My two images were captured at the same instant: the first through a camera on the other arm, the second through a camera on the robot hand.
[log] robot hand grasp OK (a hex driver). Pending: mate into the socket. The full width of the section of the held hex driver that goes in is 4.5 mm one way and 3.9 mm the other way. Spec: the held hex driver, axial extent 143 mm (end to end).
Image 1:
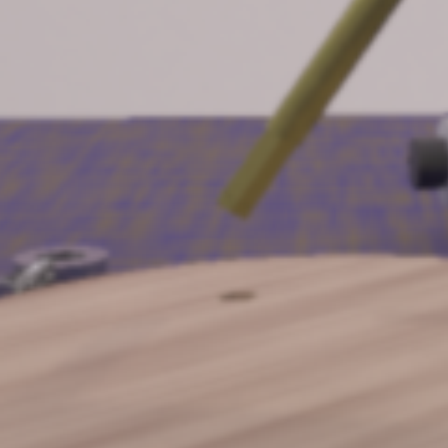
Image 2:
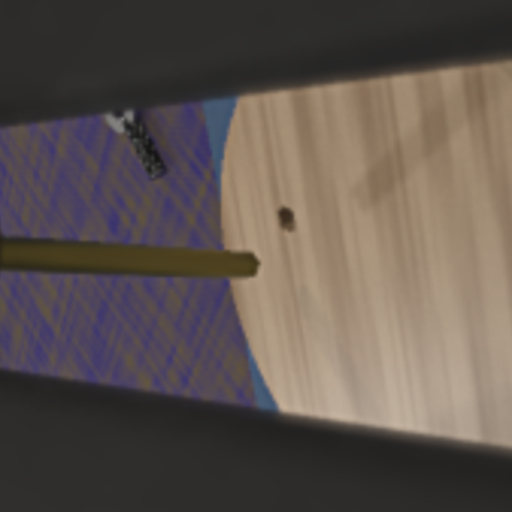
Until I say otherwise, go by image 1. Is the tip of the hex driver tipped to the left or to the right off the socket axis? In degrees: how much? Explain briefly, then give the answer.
Tip at x=232, y=208
20 mm back along its center line: x=335, y=60
If it were straight, that would be at x=230, y=25
The difference has a component of 103.9 px to the right
At about 9.55 px/mm, that's 103.9 / 9.55 = 10.9 mm
Its back end leans asin(10.9 / 20) = 33° that way, so its tip points to the left
Answer: 33° left
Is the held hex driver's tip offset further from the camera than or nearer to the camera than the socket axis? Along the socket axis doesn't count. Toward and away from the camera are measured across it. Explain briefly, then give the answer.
Image 1: tip at x=232, y=208, socket at x=238, y=295
Image 2: tip at x=248, y=265, socket at x=286, y=219
Let g be the gap along the axis, d the offset away from image 1's camera, and s the offset to the right in image 1
s ≈ -0.5 mm
In image 1 it looks 9.4 mm out along the axis: 0.97 g + 0.24 d = 9.4
In image 2 it looks 4.9 mm across the axis (down is positive): -0.81 d - 0.58 s = 4.9
Solving: g = 11.1 mm, d = -5.7 mm
Answer: nearer
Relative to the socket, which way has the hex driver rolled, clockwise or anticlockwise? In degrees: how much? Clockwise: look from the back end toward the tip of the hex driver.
Hard to tell from this view: probably between 37° clockwise and 8° clockwise. A closer look or another angle would help.
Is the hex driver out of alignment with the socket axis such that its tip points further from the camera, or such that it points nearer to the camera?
further
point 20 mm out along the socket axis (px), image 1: x=236, y=119
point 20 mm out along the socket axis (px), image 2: x=181, y=255
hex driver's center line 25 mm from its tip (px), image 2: x=167, y=261
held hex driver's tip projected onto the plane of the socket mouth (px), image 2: x=305, y=245
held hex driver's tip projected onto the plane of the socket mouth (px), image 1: x=233, y=308
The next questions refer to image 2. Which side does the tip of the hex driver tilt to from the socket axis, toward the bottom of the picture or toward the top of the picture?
down
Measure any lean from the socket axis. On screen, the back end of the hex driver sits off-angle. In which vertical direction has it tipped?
Up
